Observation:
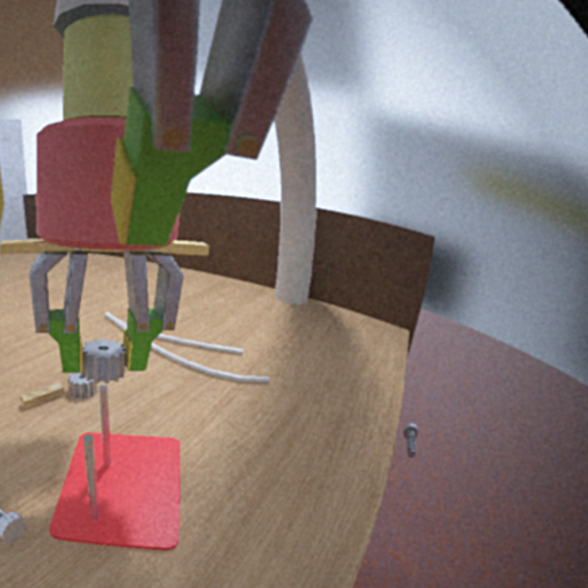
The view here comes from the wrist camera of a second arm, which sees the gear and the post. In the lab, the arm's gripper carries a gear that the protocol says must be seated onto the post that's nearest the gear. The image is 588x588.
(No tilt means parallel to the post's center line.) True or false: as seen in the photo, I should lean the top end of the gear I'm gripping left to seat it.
True
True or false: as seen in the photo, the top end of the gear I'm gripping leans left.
False
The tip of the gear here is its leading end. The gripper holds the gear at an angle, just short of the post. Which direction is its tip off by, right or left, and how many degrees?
Left, 4.4 degrees
